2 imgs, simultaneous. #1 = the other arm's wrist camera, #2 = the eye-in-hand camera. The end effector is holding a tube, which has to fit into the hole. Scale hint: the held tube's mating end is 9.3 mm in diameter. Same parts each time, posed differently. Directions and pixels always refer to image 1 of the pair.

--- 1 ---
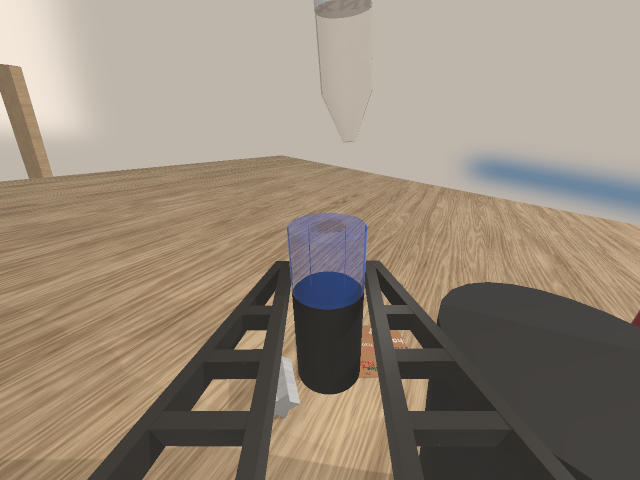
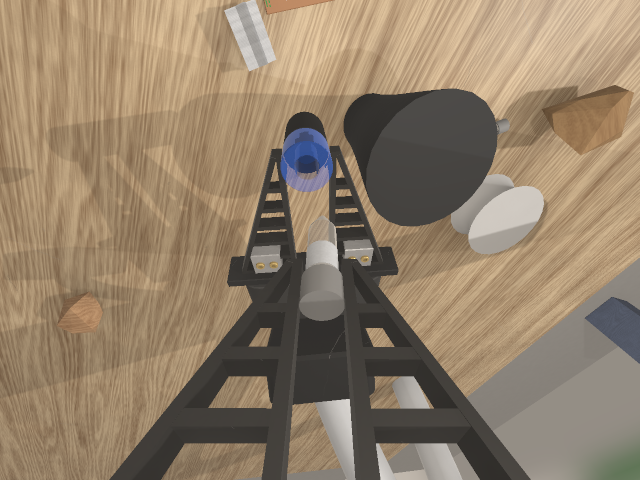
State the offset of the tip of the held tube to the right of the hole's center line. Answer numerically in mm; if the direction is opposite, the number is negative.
4.8
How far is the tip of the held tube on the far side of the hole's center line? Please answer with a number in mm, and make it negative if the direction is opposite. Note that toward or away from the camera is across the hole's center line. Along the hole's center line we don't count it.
-10.5
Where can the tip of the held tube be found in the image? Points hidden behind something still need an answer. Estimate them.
(349, 141)

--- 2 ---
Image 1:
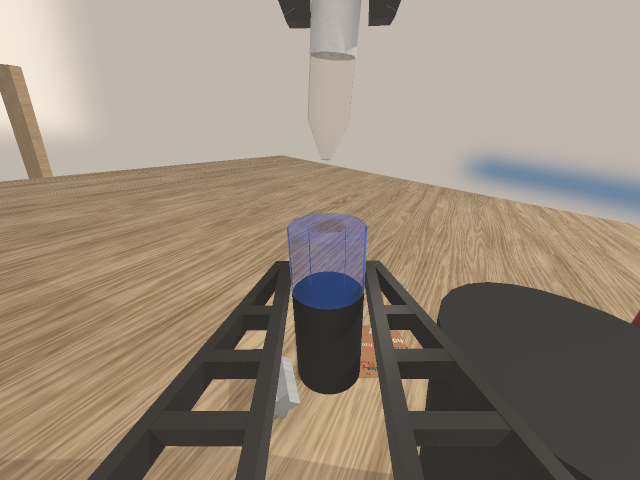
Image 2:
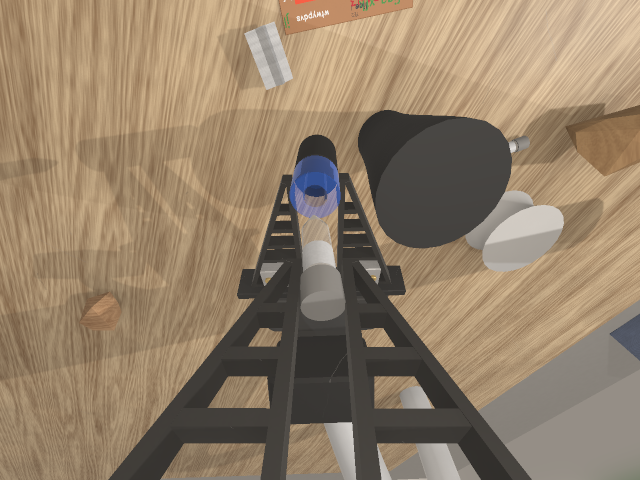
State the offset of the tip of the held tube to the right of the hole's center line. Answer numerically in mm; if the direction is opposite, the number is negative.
0.0
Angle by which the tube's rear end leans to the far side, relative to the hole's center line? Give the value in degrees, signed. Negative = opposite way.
-1
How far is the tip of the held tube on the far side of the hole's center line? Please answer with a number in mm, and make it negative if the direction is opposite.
0.0
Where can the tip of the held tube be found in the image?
(326, 159)

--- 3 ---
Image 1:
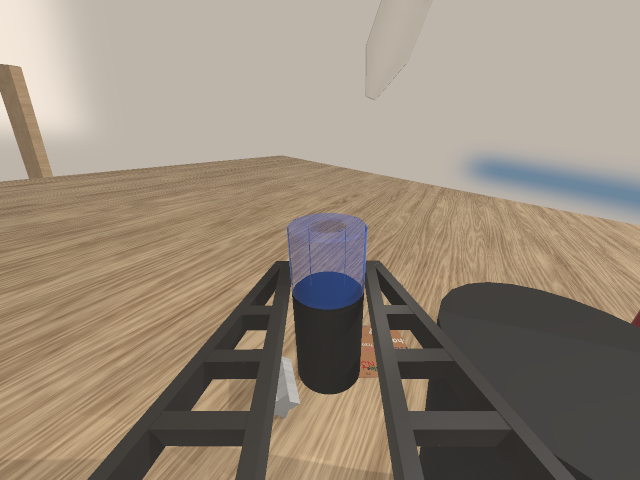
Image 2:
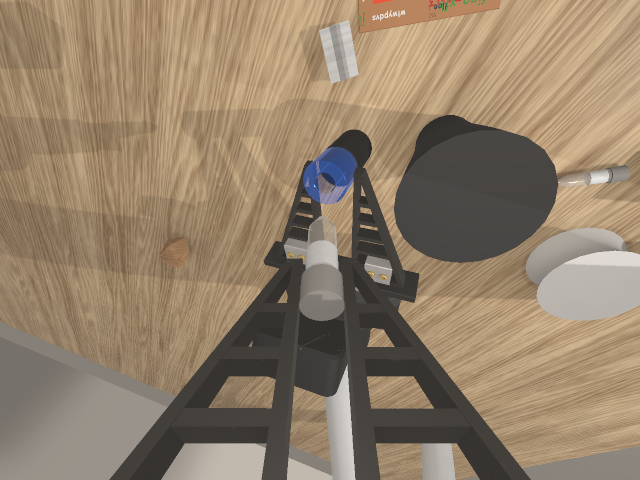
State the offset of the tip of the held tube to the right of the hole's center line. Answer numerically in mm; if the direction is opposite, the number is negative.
9.7
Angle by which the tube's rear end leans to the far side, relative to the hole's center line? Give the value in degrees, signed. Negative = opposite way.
2
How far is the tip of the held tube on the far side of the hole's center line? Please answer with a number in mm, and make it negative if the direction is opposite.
1.4
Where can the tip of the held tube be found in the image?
(370, 98)
